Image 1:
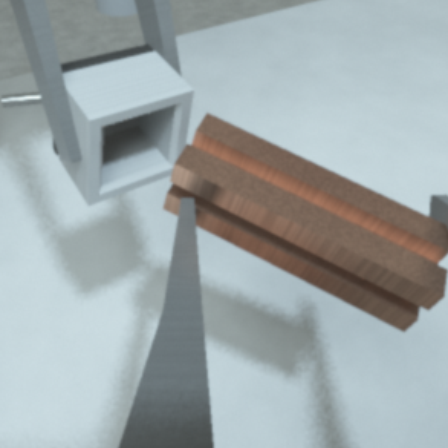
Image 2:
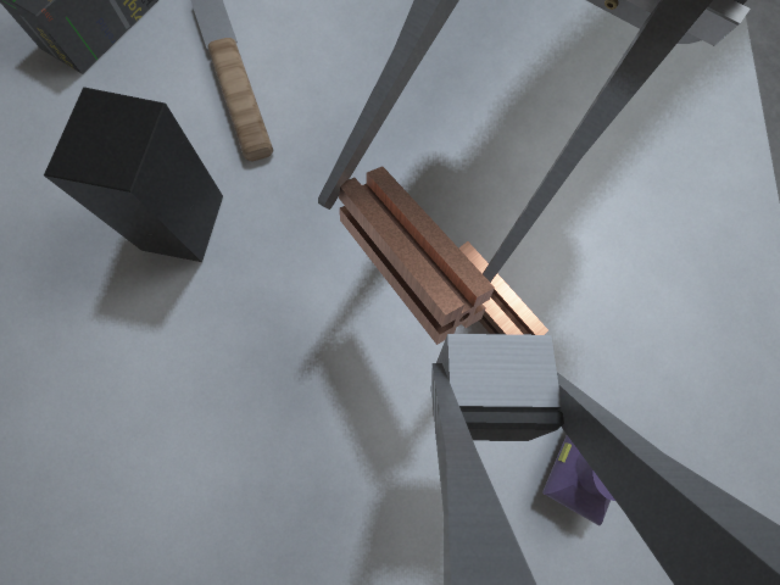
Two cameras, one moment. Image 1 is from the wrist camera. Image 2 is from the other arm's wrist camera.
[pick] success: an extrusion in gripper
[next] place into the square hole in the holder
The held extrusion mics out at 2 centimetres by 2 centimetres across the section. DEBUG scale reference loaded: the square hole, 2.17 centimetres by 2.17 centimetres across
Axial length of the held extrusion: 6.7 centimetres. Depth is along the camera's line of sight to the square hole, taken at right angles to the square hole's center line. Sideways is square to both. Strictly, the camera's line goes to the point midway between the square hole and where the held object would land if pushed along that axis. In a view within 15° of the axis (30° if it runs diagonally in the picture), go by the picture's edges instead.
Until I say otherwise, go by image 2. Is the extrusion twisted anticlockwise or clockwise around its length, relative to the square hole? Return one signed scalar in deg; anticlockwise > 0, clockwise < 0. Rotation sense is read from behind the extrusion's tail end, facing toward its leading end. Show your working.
Across its leading end, its midline runs from (440, 331) to (487, 304)
Matched to the square hole, that would run from (440, 332) to (488, 302)
So it's rolled about 5° anticlockwise
Answer: 5

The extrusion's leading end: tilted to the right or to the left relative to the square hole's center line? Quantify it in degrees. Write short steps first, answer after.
Leading end at (464, 317)
50 mm back along its center line: (383, 221)
If it were straight, that would be at (457, 194)
The difference has a component of 74.0 px to the left
At about 2.62 px/mm, that's 74.0 / 2.62 = 28.2 mm
Its tail end leans asin(28.2 / 50) = 34° that way, so its leading end points to the right
Answer: 34° right

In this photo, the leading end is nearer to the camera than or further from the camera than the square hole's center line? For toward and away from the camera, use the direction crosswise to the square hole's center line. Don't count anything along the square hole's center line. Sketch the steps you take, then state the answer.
Image 2: leading end at (464, 317), square hole at (488, 349)
Image 1: leading end at (184, 160), square hole at (140, 148)
Let g be the gap along the axis, d the offset away from image 2's camera, and s the offset to the right in image 2
s ≈ -6.9 mm
In image 2 it looks 11.2 mm out along the axis: 0.96 g - 0.29 d - 0.01 s = 11.2
In image 1 it looks 9.8 mm out along the axis: 0.78 g + 0.46 d - 0.42 s = 9.8
Solving: g = 10.7 mm, d = -3.1 mm
Answer: Nearer

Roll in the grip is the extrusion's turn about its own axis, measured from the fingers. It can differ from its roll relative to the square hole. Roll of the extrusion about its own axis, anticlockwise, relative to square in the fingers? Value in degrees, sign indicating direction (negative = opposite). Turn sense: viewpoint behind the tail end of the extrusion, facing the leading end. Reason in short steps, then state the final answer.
Across its leading end, its midline runs from (440, 331) to (487, 304)
Square in the fingers, that would run from (444, 324) to (483, 310)
So it's rolled about 22° clockwise
Answer: -22

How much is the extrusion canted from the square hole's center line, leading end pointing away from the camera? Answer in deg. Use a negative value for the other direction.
0

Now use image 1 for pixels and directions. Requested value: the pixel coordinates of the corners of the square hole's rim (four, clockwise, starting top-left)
(105, 129), (178, 107), (170, 165), (103, 189)

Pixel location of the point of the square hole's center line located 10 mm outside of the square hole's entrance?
(159, 172)

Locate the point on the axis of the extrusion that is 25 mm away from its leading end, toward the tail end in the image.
(270, 202)

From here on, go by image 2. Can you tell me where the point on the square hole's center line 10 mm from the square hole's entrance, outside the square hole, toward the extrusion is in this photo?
(486, 321)

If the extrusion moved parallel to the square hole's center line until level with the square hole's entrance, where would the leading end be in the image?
(466, 347)

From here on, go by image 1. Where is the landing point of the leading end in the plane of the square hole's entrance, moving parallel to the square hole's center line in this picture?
(164, 136)

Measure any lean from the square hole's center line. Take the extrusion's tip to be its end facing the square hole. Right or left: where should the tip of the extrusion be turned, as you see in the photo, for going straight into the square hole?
right
